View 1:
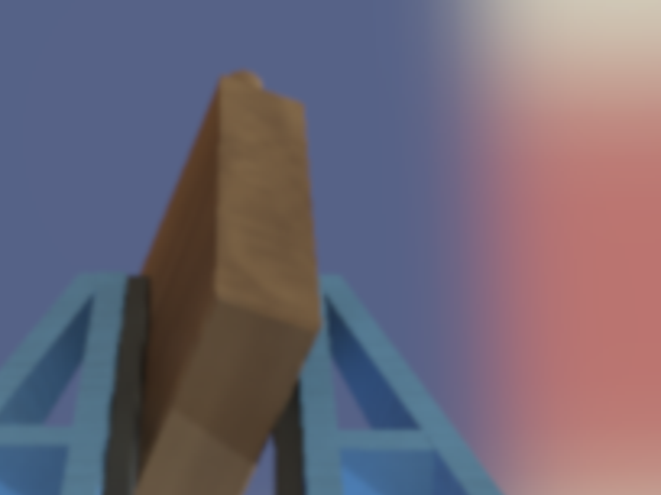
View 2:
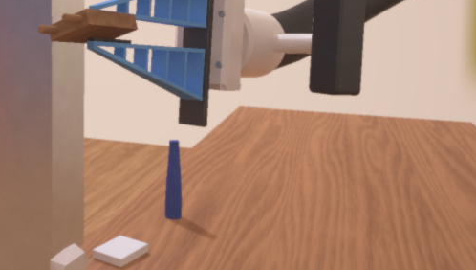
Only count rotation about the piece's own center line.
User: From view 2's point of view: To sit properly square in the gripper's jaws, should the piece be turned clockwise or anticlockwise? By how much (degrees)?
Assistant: Clockwise, 20 degrees
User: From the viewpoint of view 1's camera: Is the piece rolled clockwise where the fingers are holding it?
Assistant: Yes
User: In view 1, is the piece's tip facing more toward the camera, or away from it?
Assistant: Away
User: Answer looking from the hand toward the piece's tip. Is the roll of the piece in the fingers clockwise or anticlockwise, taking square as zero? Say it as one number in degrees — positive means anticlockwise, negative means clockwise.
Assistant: -20
